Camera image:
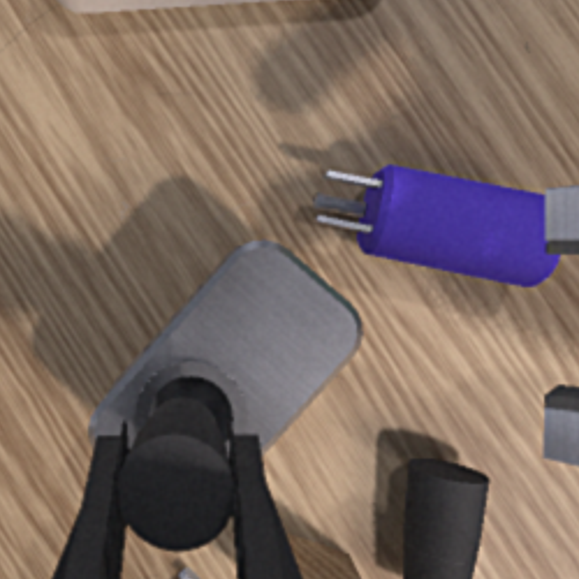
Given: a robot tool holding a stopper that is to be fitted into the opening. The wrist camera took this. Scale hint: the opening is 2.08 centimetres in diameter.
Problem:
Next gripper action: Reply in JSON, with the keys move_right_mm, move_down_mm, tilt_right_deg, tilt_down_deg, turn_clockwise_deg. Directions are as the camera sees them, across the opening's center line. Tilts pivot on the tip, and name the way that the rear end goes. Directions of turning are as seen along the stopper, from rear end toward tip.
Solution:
{"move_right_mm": 1.8, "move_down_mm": -1.2, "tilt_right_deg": 0, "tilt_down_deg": -2, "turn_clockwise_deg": 0}
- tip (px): (182,431)
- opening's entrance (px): (191,417)
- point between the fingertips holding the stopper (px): (178,449)
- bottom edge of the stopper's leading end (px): (182,465)
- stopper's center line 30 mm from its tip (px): (177,478)
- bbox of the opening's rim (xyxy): [149, 375, 233, 459]
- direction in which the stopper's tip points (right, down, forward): [0.11, -0.03, 0.99]
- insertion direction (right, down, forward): [0.10, 0.01, 0.99]

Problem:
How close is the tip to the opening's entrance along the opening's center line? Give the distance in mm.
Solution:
Can't tell exactly when looking along the axis: about 0 to 15 mm. A side view would settle it.
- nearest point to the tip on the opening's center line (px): (190,427)
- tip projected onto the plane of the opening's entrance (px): (183,422)
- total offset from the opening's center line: 2.2 mm
